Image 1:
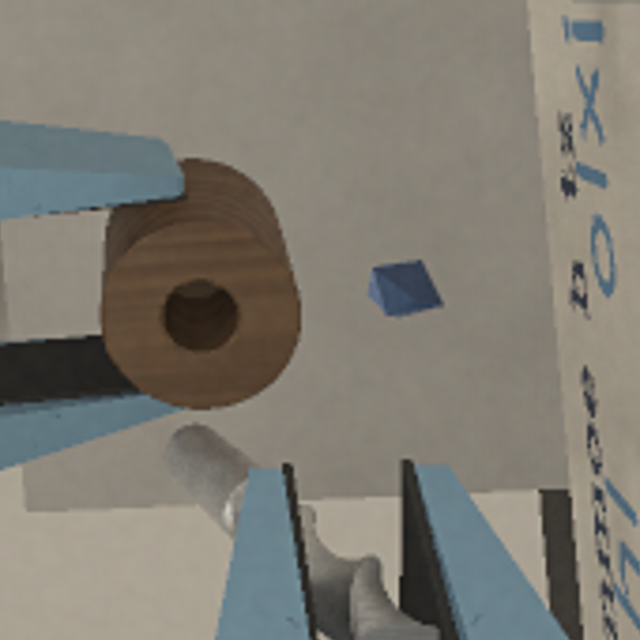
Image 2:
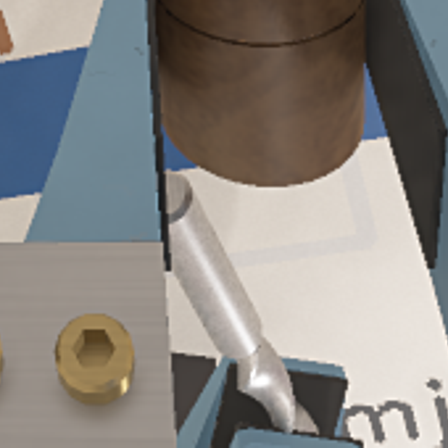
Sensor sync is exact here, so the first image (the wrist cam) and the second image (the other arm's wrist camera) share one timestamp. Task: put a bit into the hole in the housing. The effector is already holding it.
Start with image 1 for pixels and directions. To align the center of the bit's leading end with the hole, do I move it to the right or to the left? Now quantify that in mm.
2.1 mm right
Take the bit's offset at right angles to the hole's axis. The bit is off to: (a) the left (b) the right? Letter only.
a
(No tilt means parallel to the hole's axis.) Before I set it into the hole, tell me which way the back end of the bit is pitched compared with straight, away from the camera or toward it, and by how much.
Toward the camera by 16°
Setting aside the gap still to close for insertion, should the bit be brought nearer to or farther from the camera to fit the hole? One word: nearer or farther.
nearer
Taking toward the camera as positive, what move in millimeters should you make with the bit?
11.7 mm
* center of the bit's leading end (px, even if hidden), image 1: x=194, y=454
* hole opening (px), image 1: x=200, y=318
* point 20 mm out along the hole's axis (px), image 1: x=208, y=395
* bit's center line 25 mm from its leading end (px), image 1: x=249, y=504
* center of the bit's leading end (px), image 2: x=162, y=194
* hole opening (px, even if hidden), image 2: x=259, y=111
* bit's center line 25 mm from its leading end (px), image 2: x=225, y=310
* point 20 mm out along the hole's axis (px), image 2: x=263, y=247
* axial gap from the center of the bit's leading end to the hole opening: 9.8 mm
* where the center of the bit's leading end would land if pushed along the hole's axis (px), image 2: x=158, y=125
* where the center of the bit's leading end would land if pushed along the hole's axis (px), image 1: x=191, y=414
